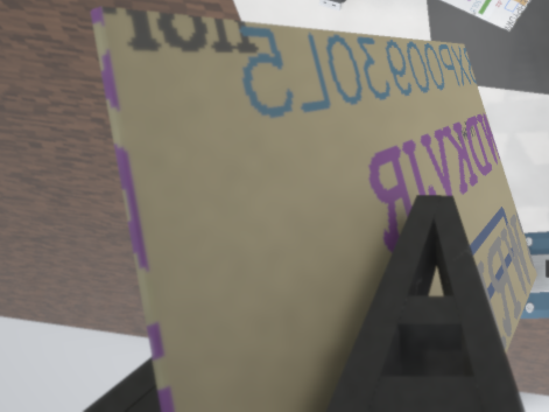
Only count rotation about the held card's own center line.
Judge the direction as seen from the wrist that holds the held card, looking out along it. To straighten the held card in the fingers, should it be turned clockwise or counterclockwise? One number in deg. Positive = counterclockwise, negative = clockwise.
-19
